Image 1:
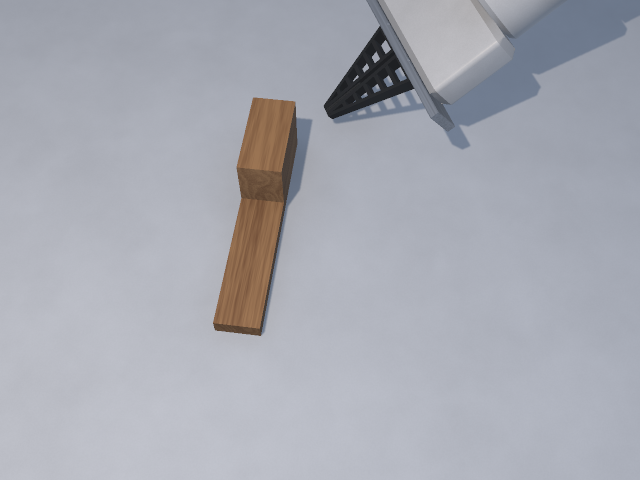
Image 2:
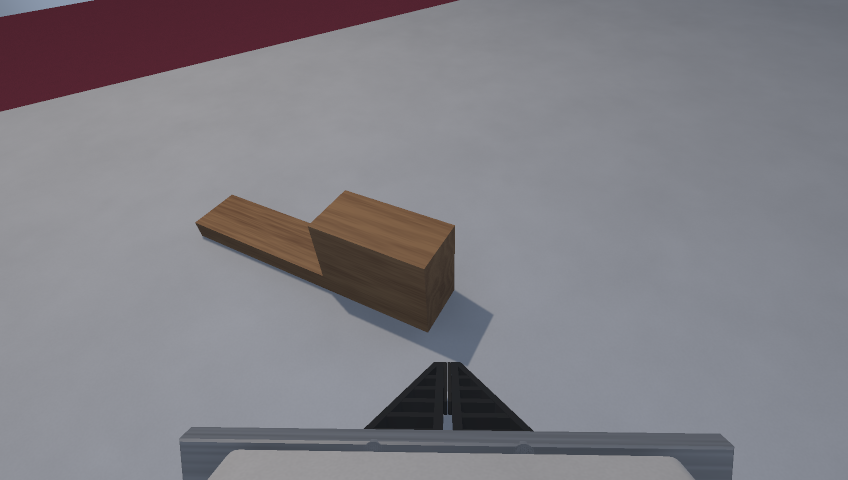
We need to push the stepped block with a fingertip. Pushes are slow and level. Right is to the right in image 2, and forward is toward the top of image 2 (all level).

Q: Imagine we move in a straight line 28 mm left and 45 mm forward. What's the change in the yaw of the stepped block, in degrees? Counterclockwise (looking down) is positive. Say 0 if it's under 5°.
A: 8

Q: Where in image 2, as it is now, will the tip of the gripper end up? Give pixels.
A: [382, 280]

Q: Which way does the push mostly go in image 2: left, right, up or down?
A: up

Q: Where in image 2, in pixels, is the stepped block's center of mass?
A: [351, 253]

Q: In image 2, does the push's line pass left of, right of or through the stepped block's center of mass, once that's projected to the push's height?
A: Right of it

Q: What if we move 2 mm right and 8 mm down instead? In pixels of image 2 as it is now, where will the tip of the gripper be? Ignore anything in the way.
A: [453, 378]

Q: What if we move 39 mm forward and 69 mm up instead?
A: [441, 158]
